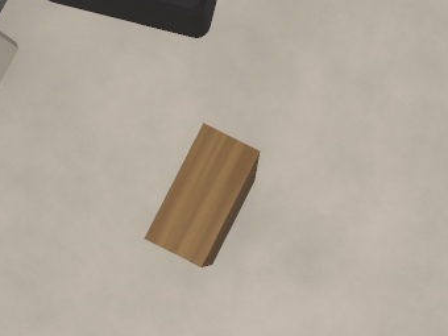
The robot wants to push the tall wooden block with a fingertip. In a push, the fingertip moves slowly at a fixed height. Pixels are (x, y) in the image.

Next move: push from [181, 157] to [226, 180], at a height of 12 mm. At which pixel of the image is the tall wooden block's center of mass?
[208, 205]

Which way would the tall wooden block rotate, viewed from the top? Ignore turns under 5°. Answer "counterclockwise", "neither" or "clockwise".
clockwise
